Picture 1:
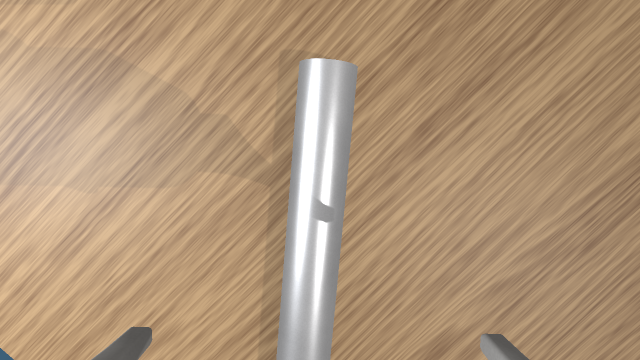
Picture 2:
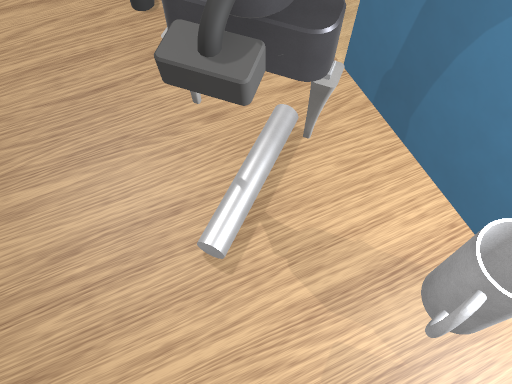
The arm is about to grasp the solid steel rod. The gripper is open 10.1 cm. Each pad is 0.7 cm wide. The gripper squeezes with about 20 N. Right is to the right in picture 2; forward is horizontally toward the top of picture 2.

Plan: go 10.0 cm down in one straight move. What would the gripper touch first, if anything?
Nothing
